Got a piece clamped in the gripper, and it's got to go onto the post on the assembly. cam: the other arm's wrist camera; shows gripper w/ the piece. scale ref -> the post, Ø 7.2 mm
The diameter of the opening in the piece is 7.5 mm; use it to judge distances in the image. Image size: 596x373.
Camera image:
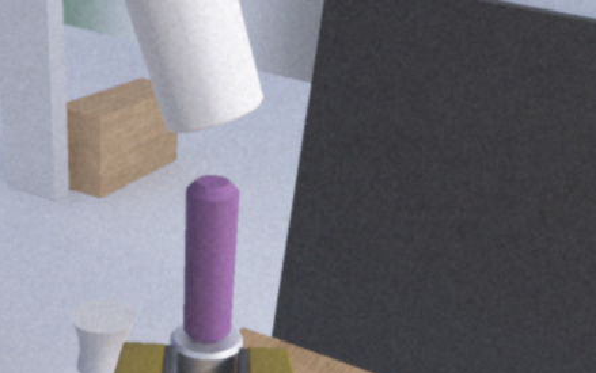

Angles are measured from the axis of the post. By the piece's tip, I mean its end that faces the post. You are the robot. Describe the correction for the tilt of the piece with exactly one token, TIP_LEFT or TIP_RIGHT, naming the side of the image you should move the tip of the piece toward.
TIP_LEFT
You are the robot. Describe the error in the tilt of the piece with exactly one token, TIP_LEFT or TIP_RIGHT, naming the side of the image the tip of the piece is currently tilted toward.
TIP_RIGHT
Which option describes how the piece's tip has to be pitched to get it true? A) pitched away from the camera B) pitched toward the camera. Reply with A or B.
A
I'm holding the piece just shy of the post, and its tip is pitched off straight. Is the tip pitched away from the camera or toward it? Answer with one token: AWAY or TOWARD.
TOWARD
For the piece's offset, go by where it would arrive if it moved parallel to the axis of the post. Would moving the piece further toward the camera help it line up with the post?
Yes
